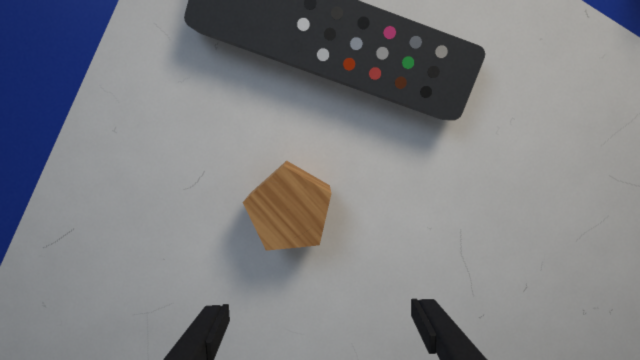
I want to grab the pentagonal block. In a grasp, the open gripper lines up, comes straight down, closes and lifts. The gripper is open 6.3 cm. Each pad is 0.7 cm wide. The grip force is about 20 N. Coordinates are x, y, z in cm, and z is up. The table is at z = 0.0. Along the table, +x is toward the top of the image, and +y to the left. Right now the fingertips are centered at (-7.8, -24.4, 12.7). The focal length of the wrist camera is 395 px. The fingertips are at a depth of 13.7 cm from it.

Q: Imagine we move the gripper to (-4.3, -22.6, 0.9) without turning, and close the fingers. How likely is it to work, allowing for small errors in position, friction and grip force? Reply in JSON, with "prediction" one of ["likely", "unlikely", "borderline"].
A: {"prediction": "unlikely"}

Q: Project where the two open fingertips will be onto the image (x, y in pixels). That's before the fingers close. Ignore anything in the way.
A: (239, 165) and (339, 162)

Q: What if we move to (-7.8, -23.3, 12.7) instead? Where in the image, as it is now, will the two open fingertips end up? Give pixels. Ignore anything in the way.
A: (197, 312) and (378, 307)
